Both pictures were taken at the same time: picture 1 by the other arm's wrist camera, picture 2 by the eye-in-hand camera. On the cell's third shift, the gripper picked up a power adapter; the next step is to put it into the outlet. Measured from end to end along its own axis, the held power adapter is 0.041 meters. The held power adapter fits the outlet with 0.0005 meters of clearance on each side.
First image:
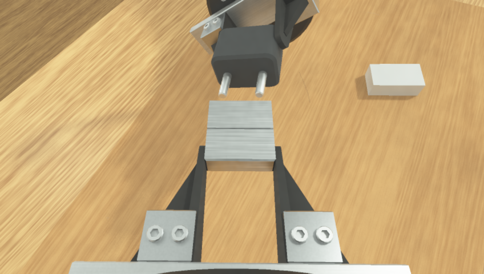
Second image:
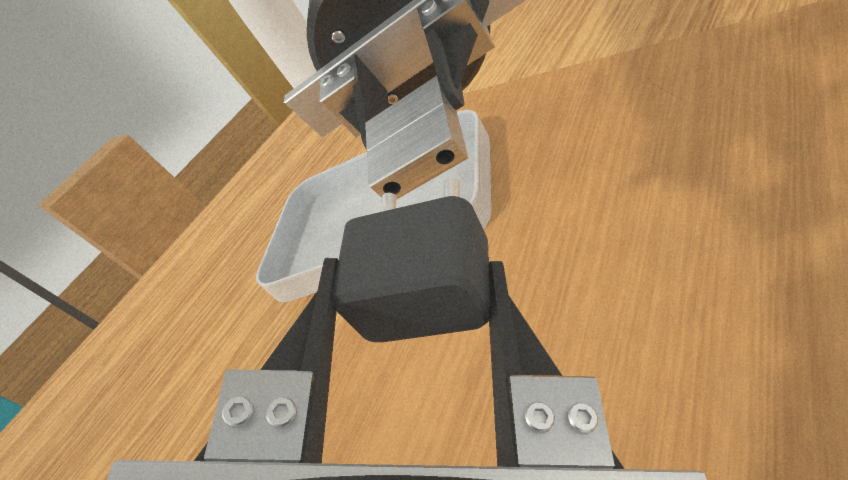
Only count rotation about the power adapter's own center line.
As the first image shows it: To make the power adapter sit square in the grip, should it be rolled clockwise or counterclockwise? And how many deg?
counterclockwise, 23 degrees
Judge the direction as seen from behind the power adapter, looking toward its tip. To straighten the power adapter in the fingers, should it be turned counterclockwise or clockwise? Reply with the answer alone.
clockwise
